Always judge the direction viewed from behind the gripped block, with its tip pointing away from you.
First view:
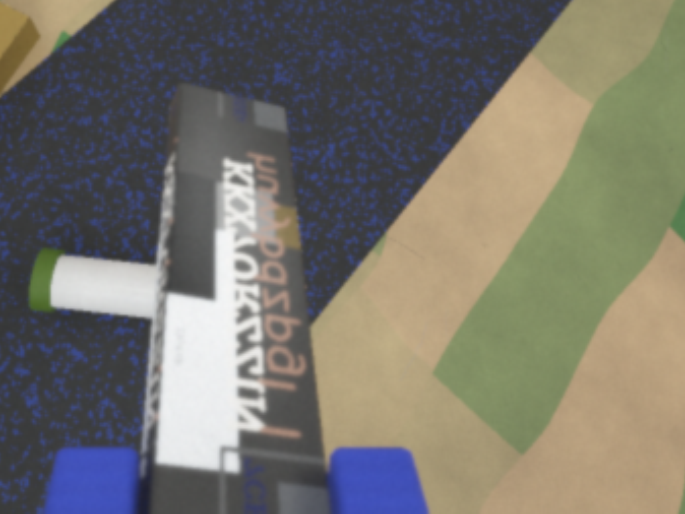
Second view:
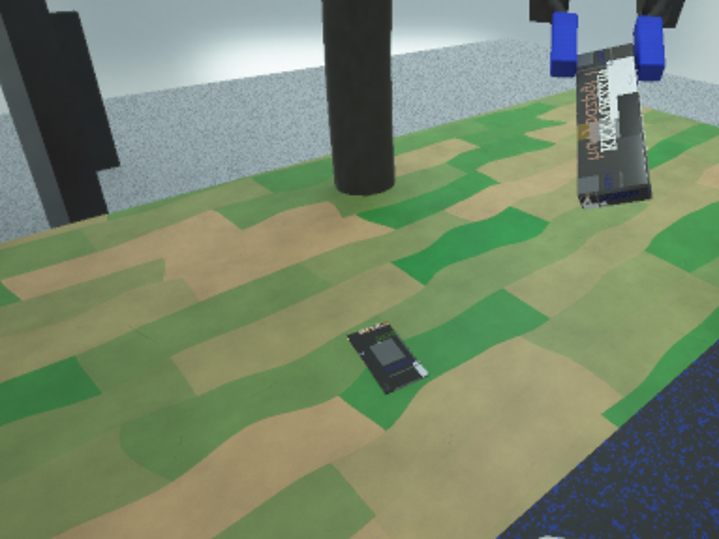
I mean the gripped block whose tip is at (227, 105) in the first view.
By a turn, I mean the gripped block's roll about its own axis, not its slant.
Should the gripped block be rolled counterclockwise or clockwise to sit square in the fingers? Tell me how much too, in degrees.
Counterclockwise, 18 deg
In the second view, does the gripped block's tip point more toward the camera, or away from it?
Toward
